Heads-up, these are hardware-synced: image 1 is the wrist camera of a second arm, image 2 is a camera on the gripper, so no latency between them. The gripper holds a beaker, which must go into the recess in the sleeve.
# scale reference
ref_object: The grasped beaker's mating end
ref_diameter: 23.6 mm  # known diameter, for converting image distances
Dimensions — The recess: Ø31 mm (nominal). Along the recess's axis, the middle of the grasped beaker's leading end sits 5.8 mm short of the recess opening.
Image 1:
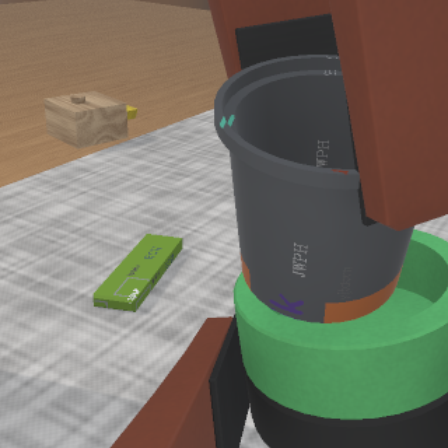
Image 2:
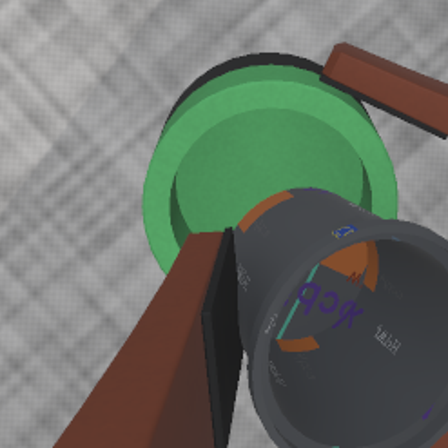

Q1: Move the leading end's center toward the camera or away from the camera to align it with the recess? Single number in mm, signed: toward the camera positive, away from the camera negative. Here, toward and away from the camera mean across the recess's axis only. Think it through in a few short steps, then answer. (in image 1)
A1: Image 1: leading end at (320, 263), recess at (353, 274)
Image 2: leading end at (297, 265), recess at (271, 206)
Let g be the gap along the axis, d the offset away from image 1's camera, and s the offset to the right in image 1
s ≈ -4.9 mm
In image 1 it looks 2.1 mm out along the axis: 0.87 g + 0.49 d + 0.01 s = 2.1
In image 2 it looks 3.4 mm across the axis (right is positive): -0.9 d + 0.43 s = 3.4
Solving: g = 5.9 mm, d = -6.1 mm
=> -6.1
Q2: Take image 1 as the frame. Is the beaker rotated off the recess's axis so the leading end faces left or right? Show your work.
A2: Leading end at (320, 263)
20 mm back along its center line: (330, 152)
If it were straight, that would be at (307, 136)
The difference has a component of 22.1 px right
At about 7.28 px/mm, that's 22.1 / 7.28 = 3.0 mm
Its back end leans asin(3.0 / 20) = 9° that way, so its leading end points left
=> Left
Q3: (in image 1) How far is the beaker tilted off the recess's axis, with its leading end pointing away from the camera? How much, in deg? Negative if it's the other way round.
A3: 15
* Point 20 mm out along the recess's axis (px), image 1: (343, 158)
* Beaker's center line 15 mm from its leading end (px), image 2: (337, 308)
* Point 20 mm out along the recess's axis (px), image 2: (274, 264)
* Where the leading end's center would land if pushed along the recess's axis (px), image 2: (295, 249)
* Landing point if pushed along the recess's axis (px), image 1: (324, 297)
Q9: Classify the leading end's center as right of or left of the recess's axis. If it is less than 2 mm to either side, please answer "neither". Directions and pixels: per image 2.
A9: Right
